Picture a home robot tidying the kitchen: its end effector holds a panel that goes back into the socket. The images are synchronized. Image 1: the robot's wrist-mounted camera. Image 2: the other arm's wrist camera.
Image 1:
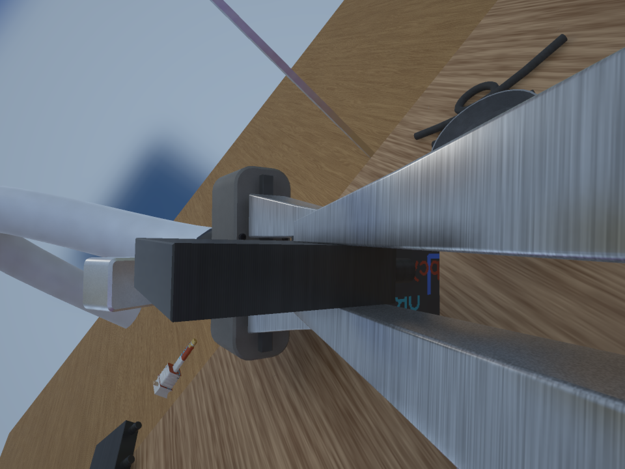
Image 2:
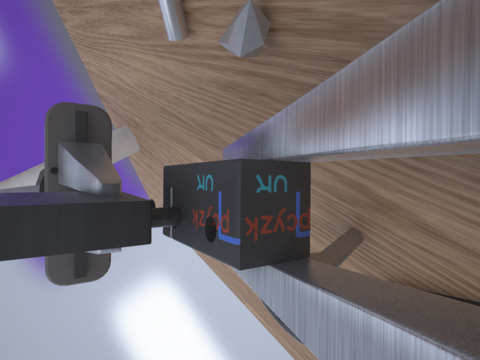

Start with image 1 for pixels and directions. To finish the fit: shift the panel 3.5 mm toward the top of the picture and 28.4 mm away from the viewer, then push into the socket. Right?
Yes. It's already straight, so go ahead.
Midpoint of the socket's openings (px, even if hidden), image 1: (329, 258)
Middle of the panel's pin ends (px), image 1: (373, 266)
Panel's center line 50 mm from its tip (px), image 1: (241, 268)
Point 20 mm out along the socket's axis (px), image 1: (287, 258)
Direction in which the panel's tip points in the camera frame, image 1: [0.85, 0.03, 0.52]
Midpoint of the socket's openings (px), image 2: (189, 222)
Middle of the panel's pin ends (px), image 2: (164, 211)
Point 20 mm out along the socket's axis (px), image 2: (137, 226)
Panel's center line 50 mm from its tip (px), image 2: (37, 218)
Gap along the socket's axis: 0.2 mm
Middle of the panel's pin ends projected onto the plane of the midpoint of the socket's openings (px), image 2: (165, 211)
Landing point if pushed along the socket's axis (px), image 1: (373, 266)
